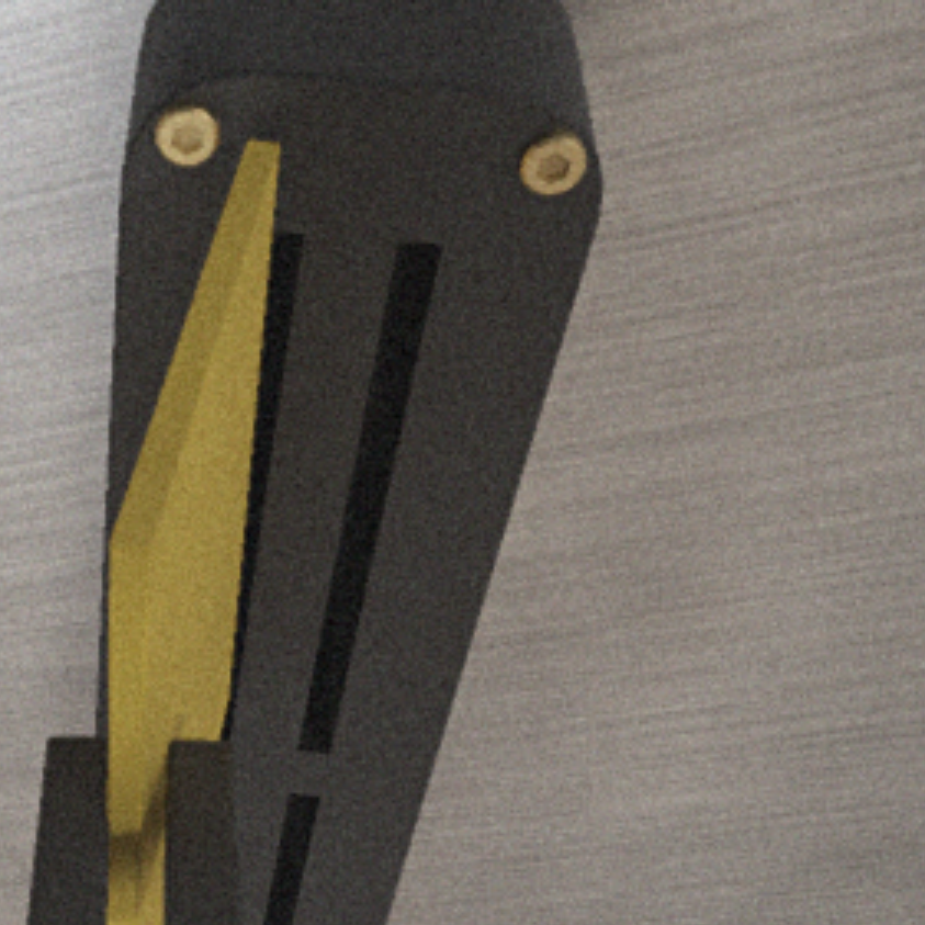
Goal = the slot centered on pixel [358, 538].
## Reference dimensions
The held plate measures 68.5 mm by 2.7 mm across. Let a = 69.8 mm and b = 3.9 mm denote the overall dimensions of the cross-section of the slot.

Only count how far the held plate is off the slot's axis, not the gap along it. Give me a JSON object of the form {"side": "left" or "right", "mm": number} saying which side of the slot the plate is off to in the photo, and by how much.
{"side": "left", "mm": 12}
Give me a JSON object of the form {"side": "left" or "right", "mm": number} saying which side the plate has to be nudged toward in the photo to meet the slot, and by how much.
{"side": "right", "mm": 12}
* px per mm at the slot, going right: 9.7
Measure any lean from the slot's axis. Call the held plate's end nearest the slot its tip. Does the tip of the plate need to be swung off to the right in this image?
No.
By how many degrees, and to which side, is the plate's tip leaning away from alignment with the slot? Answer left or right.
8 degrees, right
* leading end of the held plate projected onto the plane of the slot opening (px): (237, 453)
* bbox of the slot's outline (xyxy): [297, 241, 442, 753]
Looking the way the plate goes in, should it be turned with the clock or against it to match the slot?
With it
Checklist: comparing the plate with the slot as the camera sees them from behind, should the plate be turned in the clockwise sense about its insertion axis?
Yes
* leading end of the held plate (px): (236, 464)
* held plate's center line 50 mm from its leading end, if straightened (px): (215, 872)
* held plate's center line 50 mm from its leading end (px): (125, 858)
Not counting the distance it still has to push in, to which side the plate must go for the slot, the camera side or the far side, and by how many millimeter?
To the far side, 11 mm.
